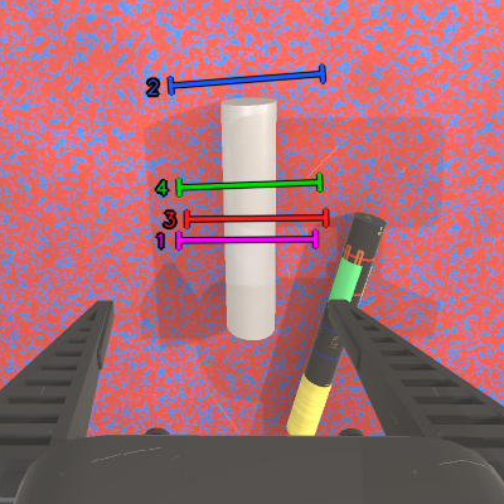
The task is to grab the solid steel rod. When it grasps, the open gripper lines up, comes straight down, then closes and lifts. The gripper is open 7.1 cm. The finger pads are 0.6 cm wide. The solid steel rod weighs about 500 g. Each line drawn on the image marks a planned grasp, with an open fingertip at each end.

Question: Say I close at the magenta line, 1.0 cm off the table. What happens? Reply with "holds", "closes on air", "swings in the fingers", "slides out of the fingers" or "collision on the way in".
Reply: holds
